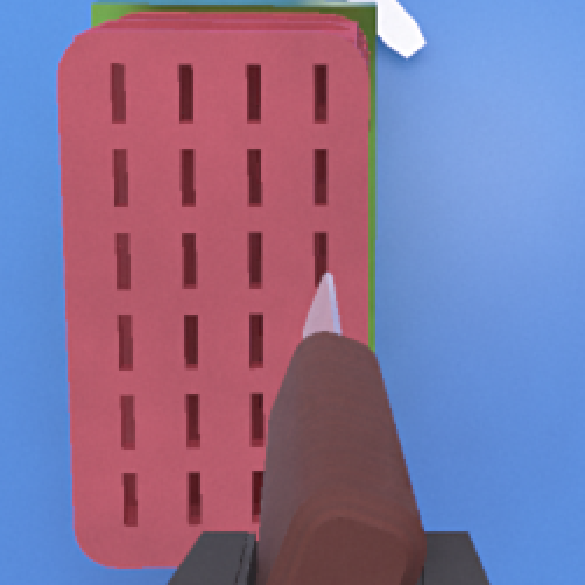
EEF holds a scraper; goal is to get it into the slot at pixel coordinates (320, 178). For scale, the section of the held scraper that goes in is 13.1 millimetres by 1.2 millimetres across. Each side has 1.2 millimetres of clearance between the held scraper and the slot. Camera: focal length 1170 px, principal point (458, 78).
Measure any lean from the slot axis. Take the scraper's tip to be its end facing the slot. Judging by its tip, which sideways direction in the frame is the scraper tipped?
Left
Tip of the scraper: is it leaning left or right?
Left.
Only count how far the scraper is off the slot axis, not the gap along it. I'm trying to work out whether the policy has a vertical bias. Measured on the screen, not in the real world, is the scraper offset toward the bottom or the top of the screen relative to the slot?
Bottom
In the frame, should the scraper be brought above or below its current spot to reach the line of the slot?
Above
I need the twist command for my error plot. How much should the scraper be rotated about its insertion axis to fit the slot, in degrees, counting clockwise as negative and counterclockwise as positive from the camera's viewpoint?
22°
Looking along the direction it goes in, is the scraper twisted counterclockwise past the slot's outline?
No.
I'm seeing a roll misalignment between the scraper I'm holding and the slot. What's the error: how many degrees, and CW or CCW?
22° CW
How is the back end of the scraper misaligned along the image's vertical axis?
Tilted up
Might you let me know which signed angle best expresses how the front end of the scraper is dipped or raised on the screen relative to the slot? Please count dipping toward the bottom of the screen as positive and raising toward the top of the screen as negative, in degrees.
+8°
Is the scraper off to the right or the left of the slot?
It's off to the right.
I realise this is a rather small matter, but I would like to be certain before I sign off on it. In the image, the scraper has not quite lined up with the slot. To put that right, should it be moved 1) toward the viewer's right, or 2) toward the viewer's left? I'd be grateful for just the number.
2
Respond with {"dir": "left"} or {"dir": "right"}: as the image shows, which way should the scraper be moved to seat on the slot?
{"dir": "left"}
